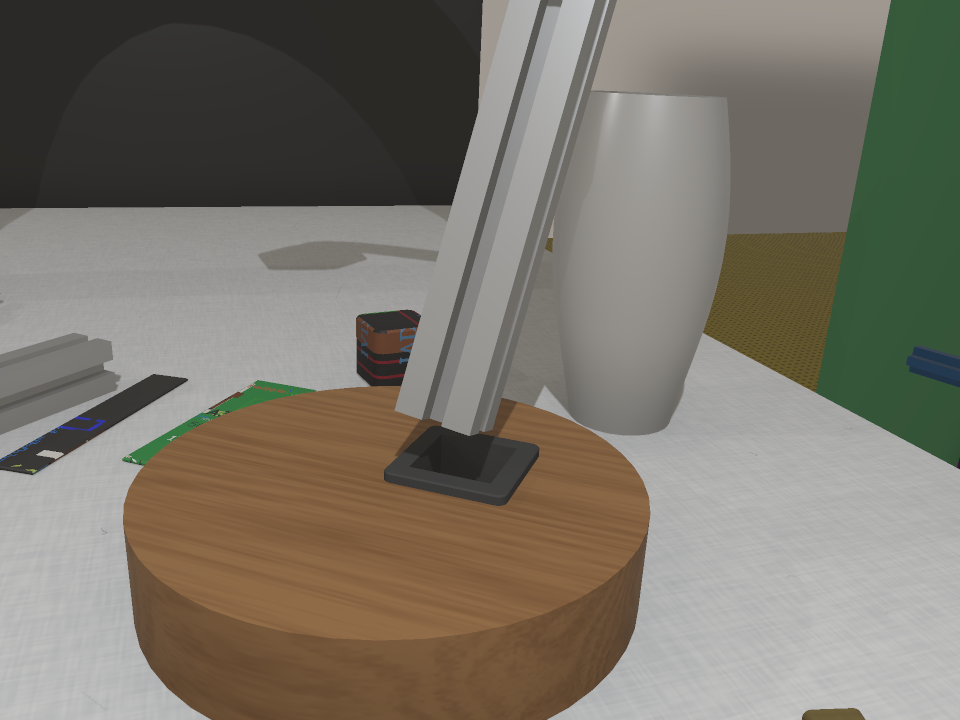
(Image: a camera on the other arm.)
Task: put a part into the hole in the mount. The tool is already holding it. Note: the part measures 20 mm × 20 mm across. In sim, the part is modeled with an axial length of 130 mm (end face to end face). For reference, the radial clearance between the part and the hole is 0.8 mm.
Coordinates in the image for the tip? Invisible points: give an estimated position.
x=445, y=420
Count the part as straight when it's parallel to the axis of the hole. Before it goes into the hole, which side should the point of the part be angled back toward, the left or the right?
It should be angled back toward the right.
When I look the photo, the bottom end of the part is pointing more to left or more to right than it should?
left
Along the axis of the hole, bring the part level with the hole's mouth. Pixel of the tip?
x=443, y=459
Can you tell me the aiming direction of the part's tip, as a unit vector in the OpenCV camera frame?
[-0.28, 0.96, 0.08]
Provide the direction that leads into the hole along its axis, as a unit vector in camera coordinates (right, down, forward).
[-0.04, 0.94, 0.33]
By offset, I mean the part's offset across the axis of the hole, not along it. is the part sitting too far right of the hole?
no
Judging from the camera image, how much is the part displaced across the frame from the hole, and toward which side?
5 mm toward the left
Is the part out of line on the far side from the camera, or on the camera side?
On the camera side, 1 mm.
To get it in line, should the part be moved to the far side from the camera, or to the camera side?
To the far side from the camera, 1 mm.
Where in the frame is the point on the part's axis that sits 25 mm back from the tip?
x=472, y=325
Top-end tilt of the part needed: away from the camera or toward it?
The top end needs tilting 14° toward the camera.
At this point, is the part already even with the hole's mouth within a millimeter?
no
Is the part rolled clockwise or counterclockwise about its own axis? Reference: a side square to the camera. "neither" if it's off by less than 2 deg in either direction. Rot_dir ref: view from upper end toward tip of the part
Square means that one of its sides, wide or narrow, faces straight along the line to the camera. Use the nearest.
clockwise
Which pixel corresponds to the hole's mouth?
x=464, y=457
